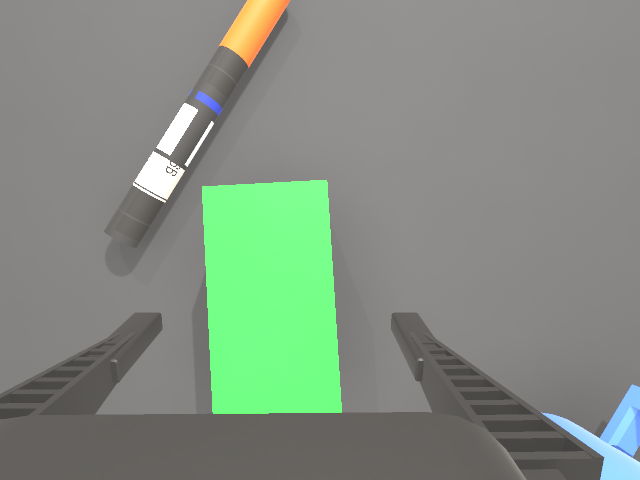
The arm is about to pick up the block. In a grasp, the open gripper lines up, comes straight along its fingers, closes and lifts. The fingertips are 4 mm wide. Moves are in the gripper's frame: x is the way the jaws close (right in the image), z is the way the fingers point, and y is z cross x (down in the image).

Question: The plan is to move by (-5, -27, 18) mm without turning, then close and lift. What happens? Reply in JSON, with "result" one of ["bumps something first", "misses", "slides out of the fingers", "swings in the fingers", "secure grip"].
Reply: {"result": "secure grip"}

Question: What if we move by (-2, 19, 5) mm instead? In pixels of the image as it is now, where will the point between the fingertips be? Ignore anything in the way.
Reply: (274, 361)

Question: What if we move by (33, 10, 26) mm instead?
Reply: (358, 318)
